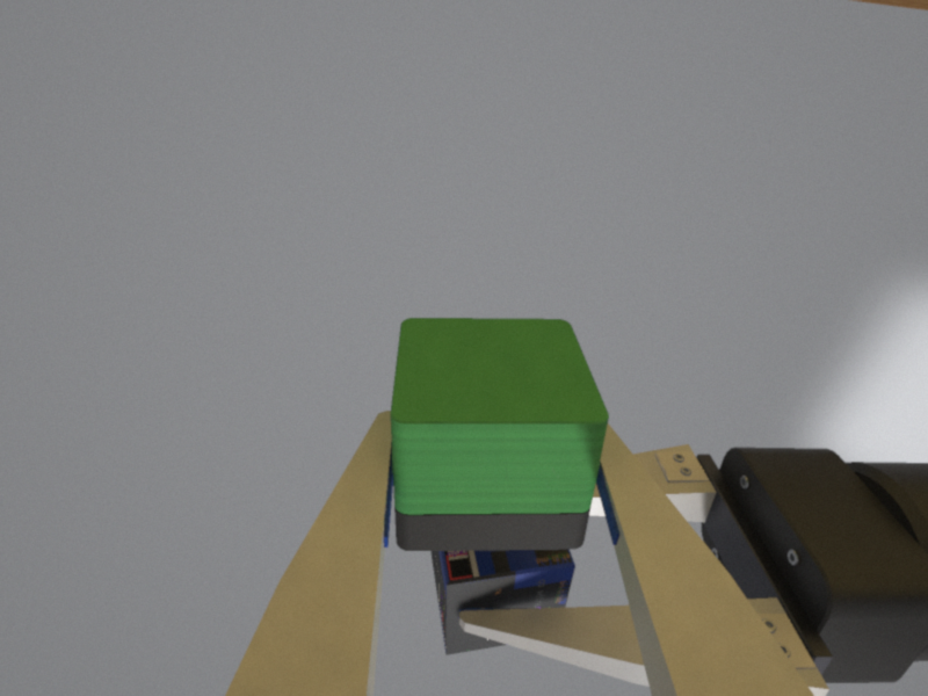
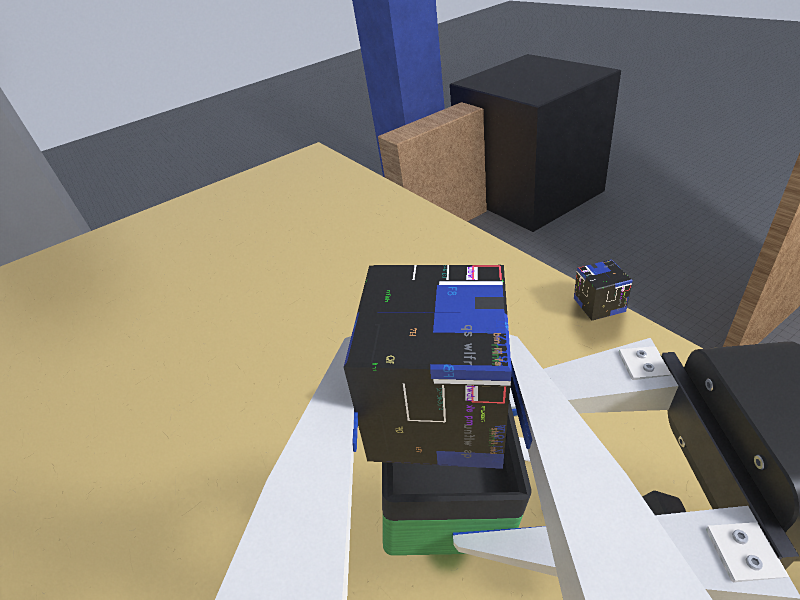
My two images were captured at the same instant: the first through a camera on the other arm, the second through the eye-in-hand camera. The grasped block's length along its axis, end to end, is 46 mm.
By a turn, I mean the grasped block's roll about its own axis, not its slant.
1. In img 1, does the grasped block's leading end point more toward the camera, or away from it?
toward

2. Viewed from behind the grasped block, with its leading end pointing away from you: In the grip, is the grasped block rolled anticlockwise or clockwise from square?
clockwise

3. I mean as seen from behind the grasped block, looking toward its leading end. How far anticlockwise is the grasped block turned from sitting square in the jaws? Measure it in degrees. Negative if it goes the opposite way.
-8

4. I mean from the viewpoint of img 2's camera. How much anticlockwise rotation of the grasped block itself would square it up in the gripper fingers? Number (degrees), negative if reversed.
+8

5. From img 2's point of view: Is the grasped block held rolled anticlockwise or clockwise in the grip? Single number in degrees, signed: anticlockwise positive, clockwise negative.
-8
